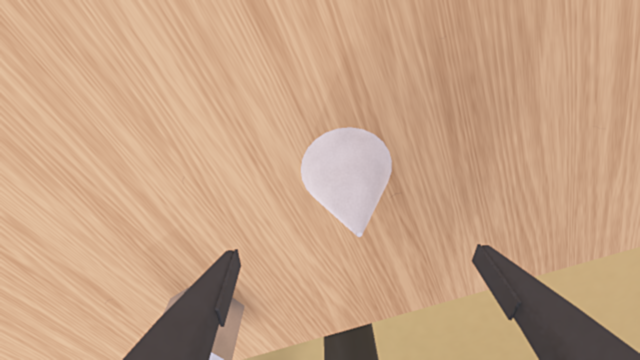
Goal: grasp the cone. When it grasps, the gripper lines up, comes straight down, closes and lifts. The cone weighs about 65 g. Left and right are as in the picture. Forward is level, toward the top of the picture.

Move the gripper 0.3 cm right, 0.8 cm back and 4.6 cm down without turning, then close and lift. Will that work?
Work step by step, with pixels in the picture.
Open fingertips: [264, 207] and [436, 204]
Their height above the table: 4.1 cm
Way in: clear.
The fingers overlap it by 2.5 cm from their tips.
Width at the pads: 2.5 cm
Once gripped, the pads press on it about 25° from head-on.
Weight: about 65 g
Center of mass: [348, 183], 0.0 cm horizontally from the middle of where it's gripped
The pads can hold that.
Answer: Yes

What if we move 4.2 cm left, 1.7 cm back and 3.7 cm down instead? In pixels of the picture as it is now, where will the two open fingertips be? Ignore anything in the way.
[183, 230] and [360, 227]

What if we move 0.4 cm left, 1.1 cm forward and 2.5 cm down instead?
[240, 201] and [447, 197]

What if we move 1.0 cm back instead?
[243, 273] and [467, 268]

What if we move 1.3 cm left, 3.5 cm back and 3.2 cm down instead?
[238, 260] and [409, 256]

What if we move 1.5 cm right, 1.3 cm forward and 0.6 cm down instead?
[274, 223] and [511, 218]

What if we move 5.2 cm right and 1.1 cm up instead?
[367, 276] and [618, 271]

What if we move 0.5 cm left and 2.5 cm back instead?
[235, 296] and [447, 291]

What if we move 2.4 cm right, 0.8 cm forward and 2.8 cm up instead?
[290, 300] and [592, 293]
